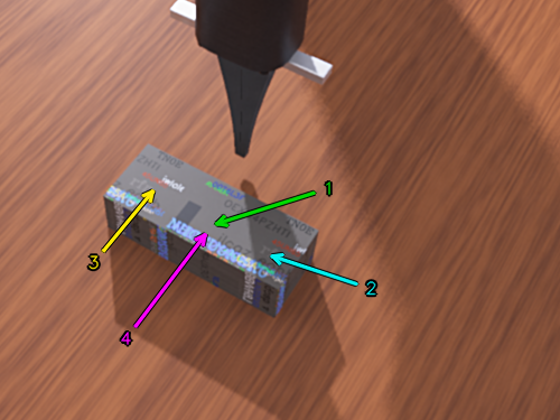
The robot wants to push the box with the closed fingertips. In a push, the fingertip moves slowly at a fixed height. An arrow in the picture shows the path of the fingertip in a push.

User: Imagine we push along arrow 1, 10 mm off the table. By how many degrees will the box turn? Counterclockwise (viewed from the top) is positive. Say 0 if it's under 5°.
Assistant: 0
